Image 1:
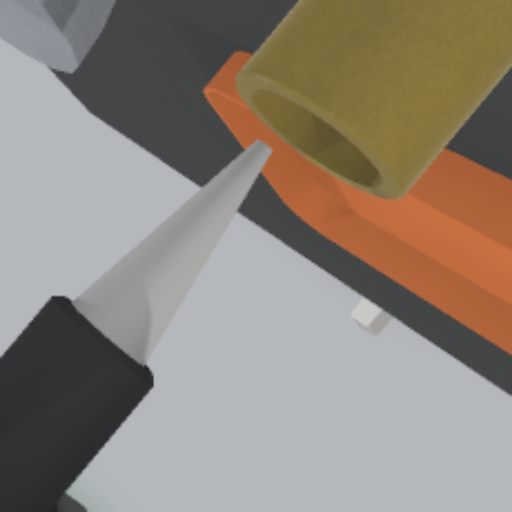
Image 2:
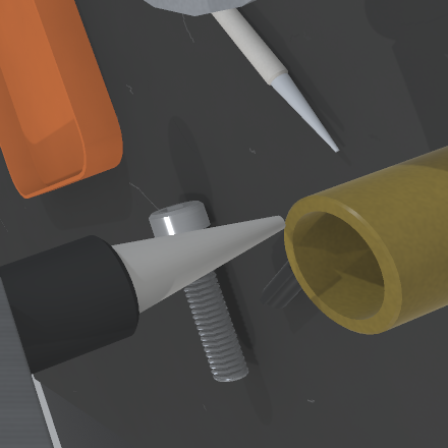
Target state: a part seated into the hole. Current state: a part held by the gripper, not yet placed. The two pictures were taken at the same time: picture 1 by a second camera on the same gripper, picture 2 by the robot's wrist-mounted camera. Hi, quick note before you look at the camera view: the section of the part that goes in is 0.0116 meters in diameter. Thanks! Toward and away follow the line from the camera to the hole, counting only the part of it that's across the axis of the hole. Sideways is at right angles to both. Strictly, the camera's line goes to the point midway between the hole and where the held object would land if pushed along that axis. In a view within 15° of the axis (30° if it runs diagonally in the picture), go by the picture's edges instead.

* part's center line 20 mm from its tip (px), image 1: (162,268)
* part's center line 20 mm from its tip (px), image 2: (173,261)
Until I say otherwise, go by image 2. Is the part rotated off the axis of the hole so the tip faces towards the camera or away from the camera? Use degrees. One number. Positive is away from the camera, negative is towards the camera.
0
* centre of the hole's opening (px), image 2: (335,265)
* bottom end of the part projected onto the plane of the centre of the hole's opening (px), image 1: (275,132)
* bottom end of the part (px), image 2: (280,222)
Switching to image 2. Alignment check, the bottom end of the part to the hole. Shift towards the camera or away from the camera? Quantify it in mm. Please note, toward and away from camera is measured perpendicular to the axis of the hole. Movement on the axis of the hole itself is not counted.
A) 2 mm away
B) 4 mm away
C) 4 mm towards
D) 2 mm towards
C
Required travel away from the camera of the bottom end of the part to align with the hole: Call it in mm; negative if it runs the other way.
-4
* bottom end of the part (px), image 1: (264,145)
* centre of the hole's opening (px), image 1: (313,138)
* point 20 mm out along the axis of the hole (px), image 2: (224,308)
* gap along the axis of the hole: 2 mm
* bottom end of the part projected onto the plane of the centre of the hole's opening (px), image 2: (291,218)
